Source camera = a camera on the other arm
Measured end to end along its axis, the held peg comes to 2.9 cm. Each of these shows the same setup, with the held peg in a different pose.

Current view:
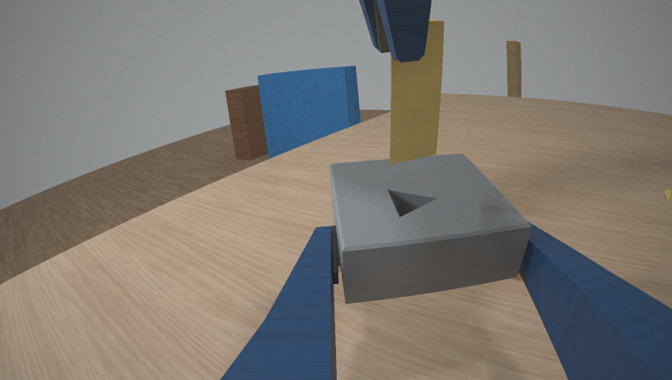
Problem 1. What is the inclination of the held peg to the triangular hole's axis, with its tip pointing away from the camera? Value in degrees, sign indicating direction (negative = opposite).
+4.3
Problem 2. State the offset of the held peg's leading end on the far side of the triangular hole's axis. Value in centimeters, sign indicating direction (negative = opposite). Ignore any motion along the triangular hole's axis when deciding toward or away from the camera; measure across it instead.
-0.2
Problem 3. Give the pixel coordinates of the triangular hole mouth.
(408, 199)

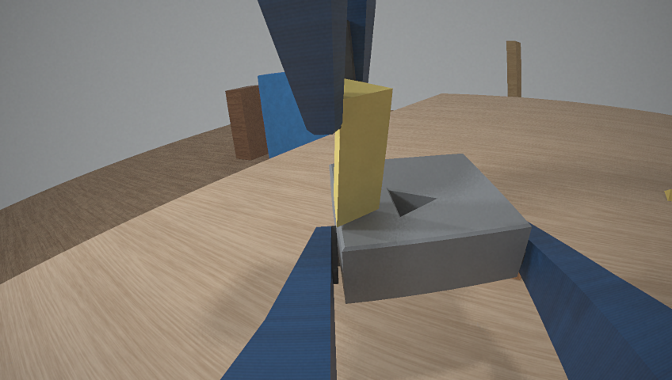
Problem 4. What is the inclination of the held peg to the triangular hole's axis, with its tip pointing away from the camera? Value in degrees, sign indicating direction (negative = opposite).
+8.3
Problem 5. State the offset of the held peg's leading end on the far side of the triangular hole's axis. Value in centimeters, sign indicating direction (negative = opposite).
-0.7
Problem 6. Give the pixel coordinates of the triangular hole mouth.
(408, 199)

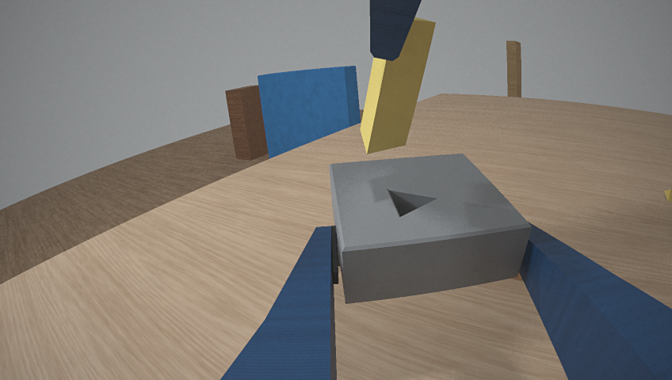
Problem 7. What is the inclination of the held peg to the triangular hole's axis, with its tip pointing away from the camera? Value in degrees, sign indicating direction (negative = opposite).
+6.2
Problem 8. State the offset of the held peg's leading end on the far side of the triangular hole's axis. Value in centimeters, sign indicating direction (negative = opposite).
+0.1
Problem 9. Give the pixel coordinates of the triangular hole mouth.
(408, 199)

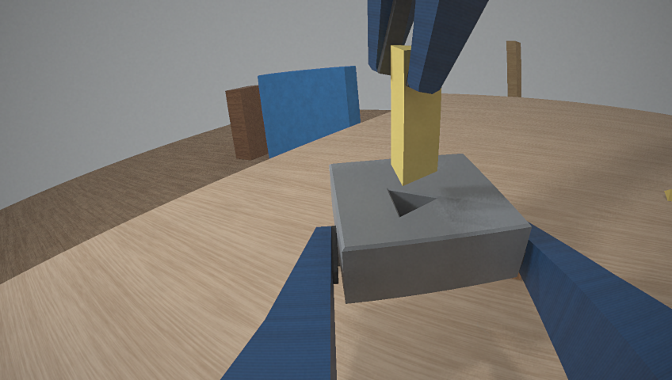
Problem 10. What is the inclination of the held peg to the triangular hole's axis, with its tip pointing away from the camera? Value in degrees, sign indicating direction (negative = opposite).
0.0
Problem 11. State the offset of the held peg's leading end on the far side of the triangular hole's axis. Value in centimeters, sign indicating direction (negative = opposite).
0.0
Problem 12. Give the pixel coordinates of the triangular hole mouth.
(408, 199)

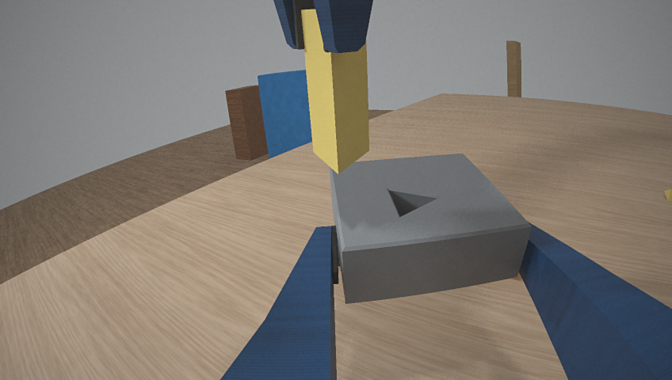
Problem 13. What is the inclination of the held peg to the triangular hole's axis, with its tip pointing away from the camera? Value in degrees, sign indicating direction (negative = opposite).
+2.0
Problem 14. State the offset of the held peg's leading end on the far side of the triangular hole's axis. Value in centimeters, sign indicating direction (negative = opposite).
-1.0
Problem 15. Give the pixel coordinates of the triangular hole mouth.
(408, 199)

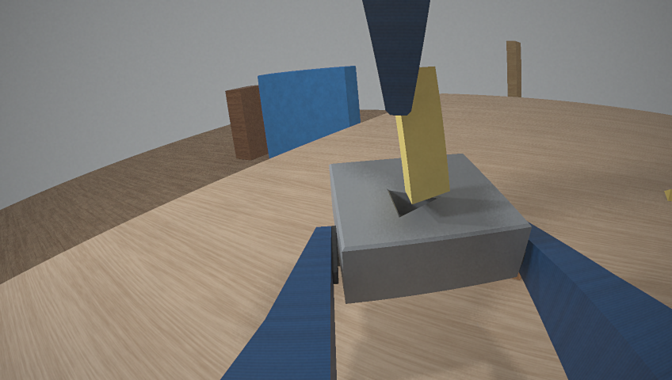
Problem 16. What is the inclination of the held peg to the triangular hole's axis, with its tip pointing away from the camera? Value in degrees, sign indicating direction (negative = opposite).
-13.0
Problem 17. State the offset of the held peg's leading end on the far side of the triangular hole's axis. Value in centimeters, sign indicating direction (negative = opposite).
-0.2
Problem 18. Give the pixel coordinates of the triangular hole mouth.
(408, 199)
